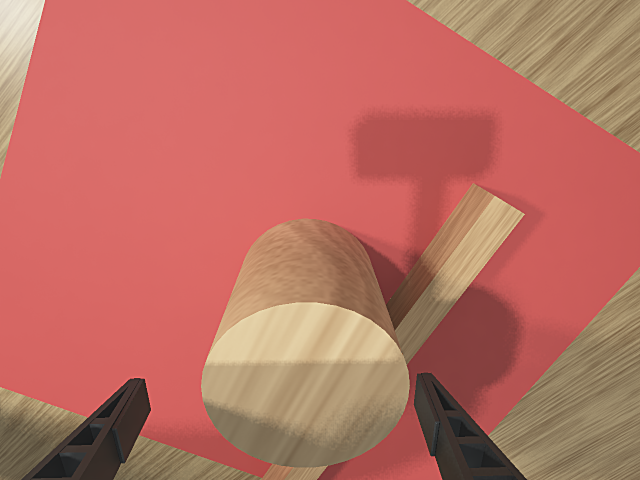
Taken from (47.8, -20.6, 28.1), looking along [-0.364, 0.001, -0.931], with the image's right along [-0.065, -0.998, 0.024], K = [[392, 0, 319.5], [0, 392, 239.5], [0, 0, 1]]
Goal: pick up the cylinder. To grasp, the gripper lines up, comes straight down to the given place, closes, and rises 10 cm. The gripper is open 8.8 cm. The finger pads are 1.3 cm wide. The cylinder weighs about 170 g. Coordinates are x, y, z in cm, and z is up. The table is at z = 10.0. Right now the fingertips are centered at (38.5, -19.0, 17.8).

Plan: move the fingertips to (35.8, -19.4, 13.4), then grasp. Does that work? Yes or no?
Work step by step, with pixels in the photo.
Open fingertips: (207, 369) and (397, 366)
Their height above the table: 3.4 cm
Way in: clear.
The fingers overlap it by 4.6 cm from their tips.
They meet a corner or a slope.
That's too steep for friction to hold.
Answer: No

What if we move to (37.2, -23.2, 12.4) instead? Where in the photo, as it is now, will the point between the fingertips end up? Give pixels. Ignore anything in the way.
(381, 323)

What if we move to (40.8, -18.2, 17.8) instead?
(250, 335)
